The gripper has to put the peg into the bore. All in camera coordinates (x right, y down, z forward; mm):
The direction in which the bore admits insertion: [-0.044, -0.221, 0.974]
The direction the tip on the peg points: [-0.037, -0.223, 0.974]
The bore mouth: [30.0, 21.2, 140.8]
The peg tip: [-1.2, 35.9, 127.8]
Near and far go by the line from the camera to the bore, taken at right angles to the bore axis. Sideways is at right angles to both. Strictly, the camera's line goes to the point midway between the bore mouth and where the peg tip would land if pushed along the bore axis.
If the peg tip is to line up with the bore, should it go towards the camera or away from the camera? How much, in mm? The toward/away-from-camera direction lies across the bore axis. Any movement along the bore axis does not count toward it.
Towards, 0.4 mm
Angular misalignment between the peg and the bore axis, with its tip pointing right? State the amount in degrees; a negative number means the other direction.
0
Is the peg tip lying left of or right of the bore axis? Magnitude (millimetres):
Left, 33.9 mm
